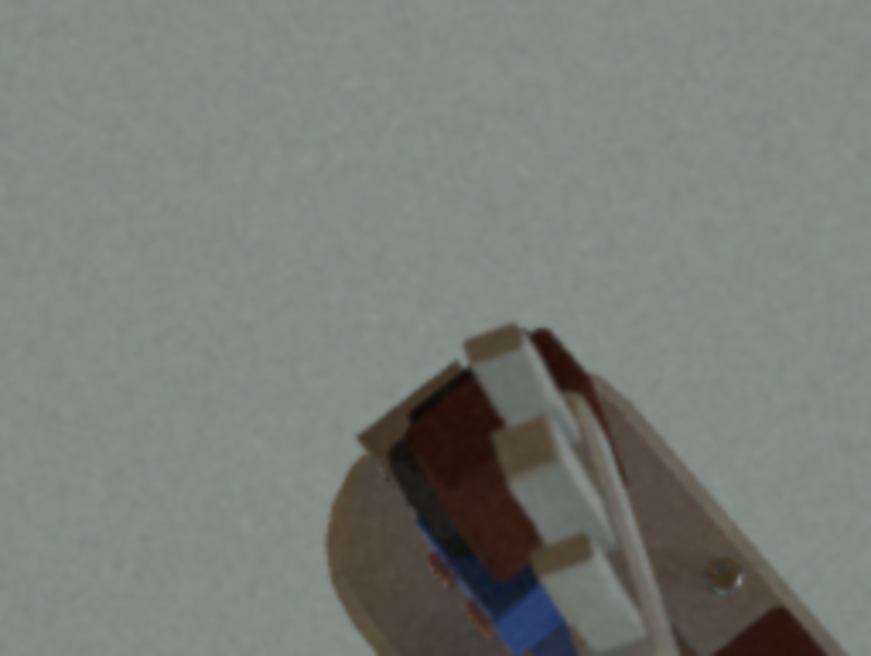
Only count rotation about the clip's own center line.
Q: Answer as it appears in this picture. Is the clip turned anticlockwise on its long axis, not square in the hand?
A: No
